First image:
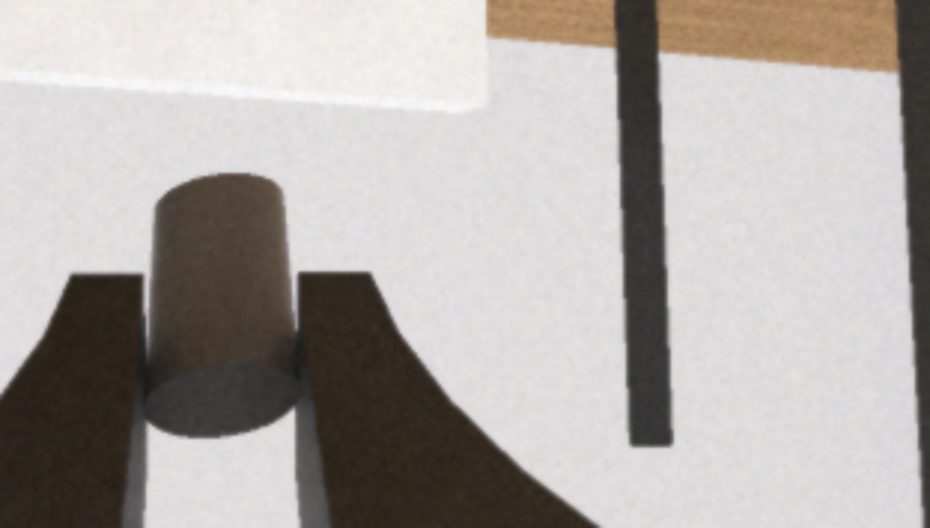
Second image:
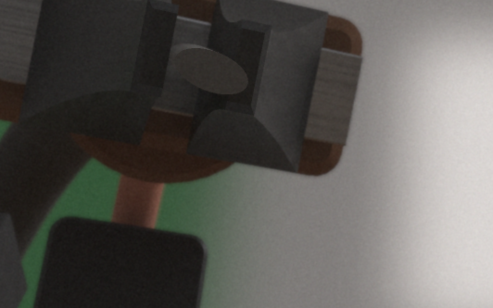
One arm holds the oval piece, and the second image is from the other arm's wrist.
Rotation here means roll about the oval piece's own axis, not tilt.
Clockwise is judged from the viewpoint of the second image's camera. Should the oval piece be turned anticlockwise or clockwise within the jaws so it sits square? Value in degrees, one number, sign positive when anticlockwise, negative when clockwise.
+10
